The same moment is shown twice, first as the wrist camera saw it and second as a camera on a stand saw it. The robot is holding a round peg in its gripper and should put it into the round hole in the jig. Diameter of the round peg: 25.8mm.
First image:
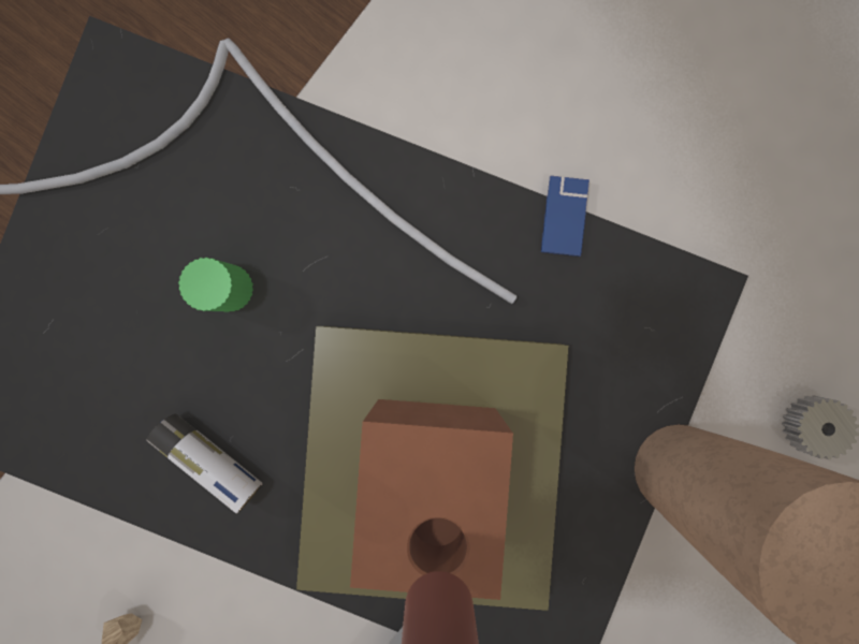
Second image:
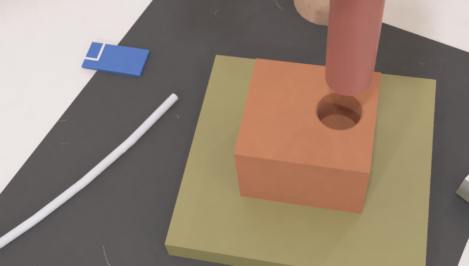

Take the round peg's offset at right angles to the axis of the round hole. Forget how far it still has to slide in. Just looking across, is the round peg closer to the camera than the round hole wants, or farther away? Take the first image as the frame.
farther away
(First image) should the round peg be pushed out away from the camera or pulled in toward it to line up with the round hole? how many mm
pulled in toward the camera, 3.2 mm
